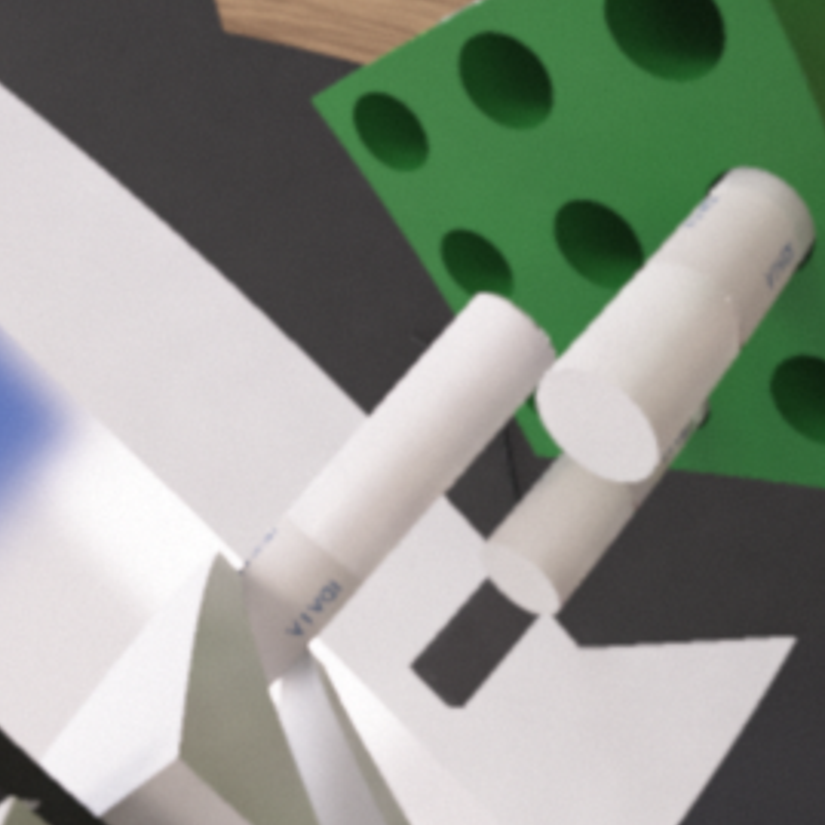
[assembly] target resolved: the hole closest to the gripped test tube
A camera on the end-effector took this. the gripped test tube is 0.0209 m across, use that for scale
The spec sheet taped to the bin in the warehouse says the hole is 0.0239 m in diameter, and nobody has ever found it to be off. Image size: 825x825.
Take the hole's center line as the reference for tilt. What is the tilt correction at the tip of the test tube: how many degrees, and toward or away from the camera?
19° away from the camera
